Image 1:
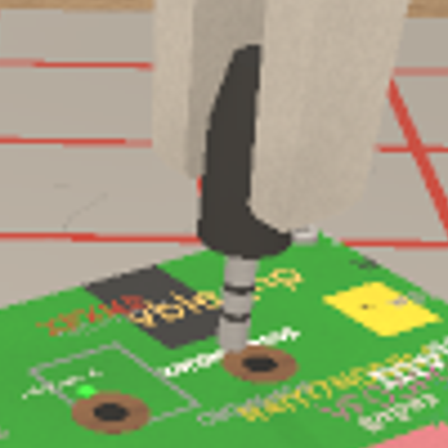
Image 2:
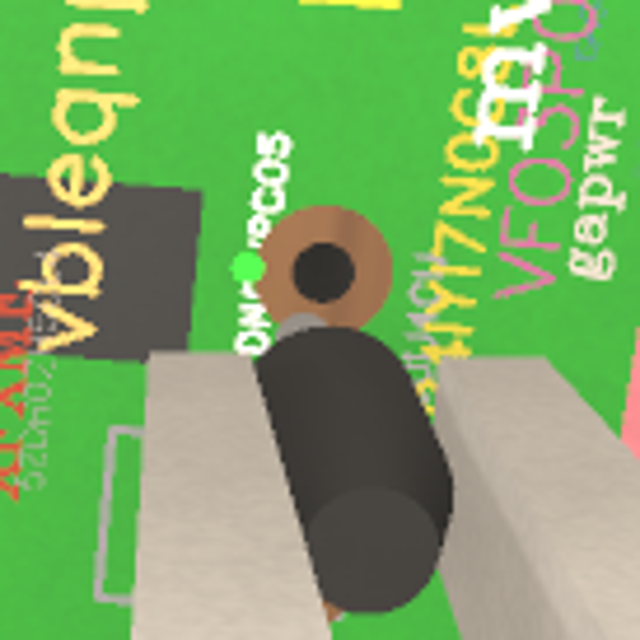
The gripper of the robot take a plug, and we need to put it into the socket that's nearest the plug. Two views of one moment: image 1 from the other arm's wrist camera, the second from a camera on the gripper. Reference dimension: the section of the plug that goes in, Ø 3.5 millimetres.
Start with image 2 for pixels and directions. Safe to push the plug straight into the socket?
No. Move the plug 2.2 mm right and 3.0 mm closer to the camera. Then guide it straight in.
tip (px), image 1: [231, 346]
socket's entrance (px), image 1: [259, 364]
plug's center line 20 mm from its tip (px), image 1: [250, 186]
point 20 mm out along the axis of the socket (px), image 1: [276, 203]
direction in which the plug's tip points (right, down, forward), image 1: [-0.03, 0.79, 0.61]
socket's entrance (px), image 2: [323, 272]
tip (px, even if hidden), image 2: [302, 337]
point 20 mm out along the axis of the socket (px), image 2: [348, 371]
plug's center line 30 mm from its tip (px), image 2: [360, 518]
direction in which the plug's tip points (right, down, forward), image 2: [0.00, -0.34, 0.94]
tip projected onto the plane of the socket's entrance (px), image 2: [299, 324]
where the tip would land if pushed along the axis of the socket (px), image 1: [229, 367]
